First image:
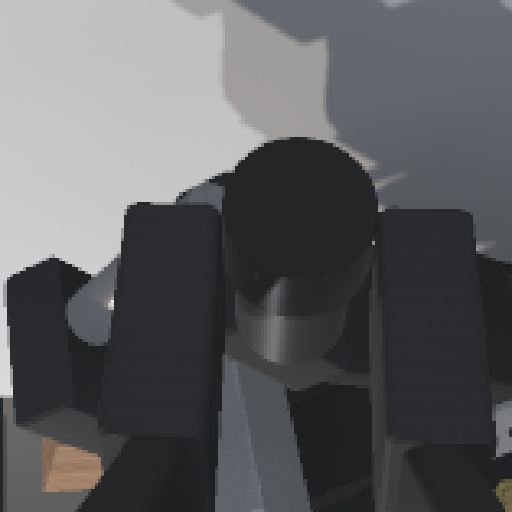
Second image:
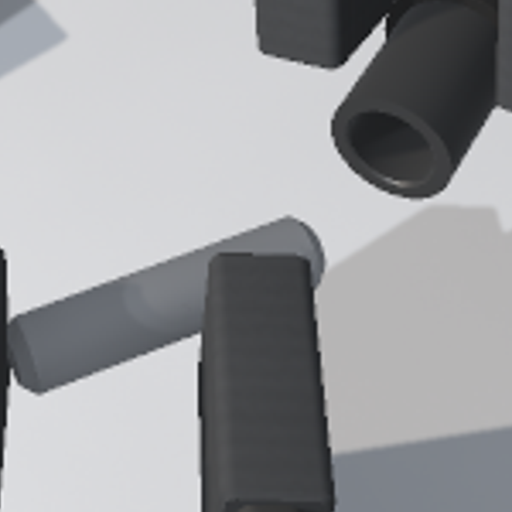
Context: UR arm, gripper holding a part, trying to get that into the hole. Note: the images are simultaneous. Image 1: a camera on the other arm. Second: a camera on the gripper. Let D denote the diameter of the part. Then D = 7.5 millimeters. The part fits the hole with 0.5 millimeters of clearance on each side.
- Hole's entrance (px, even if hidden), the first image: [290, 311]
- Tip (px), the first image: [222, 205]
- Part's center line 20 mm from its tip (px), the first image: [134, 281]
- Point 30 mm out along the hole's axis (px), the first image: [280, 412]
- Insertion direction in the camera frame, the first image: [0.02, -0.64, -0.77]
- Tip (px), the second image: [313, 247]
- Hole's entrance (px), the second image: [389, 149]
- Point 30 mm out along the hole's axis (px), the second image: [228, 394]
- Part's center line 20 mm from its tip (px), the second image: [128, 317]
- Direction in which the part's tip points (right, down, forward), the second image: [0.93, -0.27, 0.27]
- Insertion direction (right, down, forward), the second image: [0.56, -0.55, 0.62]
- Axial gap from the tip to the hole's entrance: 2.8 mm
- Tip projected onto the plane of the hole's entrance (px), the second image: [325, 228]
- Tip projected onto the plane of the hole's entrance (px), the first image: [222, 193]
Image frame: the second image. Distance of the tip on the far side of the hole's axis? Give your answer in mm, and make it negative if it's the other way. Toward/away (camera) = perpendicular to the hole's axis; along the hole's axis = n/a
16.0
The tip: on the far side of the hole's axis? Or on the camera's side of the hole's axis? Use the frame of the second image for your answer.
Far side
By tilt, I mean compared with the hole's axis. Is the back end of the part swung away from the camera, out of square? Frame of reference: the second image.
Yes
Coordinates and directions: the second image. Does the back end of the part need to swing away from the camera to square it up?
No
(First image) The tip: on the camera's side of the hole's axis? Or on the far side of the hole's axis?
Far side
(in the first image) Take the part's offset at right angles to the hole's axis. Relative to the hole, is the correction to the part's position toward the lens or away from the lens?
Toward the lens
